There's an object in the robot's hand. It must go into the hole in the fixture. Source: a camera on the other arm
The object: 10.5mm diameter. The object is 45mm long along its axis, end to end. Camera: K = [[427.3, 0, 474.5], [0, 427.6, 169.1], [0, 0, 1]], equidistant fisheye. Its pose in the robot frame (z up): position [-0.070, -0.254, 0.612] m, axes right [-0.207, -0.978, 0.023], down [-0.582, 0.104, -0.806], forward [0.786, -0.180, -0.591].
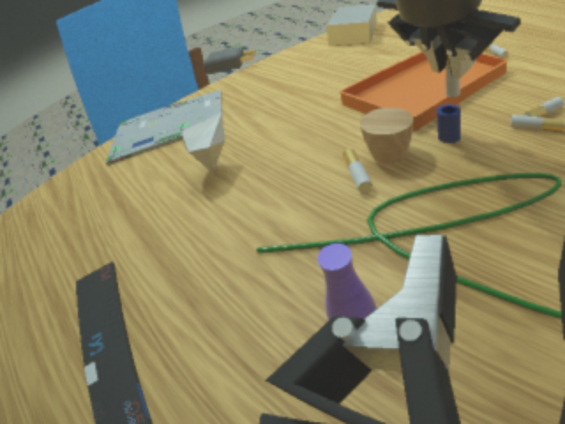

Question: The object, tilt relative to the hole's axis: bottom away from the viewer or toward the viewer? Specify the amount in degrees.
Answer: Can't tell exactly from this view: somewhere between 19° toward and 16° away. I'd look again from closer, or from another side.
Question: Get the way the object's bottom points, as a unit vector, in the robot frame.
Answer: [0.00, 0.00, -1.00]
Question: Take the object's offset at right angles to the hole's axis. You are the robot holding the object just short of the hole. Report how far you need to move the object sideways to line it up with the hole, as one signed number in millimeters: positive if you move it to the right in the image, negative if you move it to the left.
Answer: -3 mm
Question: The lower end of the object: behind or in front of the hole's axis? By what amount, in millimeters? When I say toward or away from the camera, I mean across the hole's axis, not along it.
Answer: Hard to tell from this view: somewhere between 2 mm in front and 10 mm behind. A closer look or another angle would help.
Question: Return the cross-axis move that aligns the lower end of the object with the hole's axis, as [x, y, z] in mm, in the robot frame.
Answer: [-3.9, 3.6, 0.0]
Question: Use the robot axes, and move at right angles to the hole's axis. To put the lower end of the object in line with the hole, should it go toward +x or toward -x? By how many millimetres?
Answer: Unclear from this view: somewhere between 14 mm -x and 2 mm -x. I'd look again from closer, or from another side.
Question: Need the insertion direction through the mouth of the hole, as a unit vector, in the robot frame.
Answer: [0.00, 0.00, -1.00]
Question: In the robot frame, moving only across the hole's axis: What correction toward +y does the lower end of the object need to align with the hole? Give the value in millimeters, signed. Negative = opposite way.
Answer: 4
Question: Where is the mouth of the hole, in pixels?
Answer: (448, 109)
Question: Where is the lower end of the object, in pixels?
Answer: (452, 94)
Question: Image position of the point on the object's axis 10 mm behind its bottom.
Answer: (452, 82)
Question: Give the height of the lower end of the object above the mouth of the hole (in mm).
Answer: 11
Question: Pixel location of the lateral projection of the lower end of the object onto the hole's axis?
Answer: (448, 97)
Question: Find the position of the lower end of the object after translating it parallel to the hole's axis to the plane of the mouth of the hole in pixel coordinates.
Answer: (452, 107)
